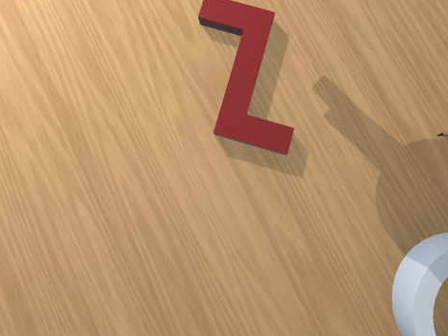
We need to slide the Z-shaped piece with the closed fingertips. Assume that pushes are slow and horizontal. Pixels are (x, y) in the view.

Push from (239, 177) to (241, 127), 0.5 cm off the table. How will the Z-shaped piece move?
It slides along with almost no turn.

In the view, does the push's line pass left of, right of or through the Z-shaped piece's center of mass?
Through it

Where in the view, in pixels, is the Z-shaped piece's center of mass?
(244, 73)

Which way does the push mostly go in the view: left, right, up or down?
up
